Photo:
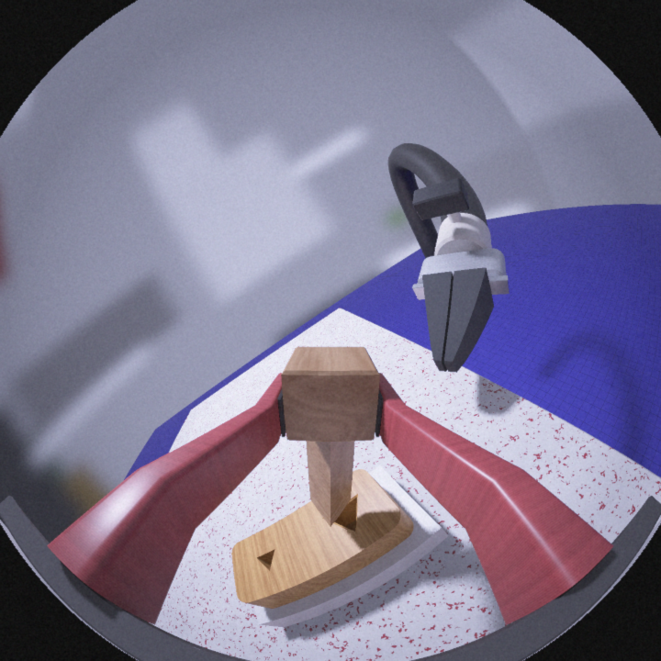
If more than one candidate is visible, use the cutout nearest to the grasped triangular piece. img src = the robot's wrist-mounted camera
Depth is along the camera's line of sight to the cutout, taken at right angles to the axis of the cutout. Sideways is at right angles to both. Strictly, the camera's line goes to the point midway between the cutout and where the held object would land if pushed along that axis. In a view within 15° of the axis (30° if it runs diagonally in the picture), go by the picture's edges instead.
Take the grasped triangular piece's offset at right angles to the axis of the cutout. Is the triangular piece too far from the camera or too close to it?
Too close to the camera, by 3 mm.
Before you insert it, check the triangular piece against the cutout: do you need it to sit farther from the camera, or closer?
Farther
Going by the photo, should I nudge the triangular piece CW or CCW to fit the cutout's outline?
Nudge it 21° CCW.
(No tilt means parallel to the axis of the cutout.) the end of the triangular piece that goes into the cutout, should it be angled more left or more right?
right
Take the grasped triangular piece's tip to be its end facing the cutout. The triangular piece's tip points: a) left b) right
a
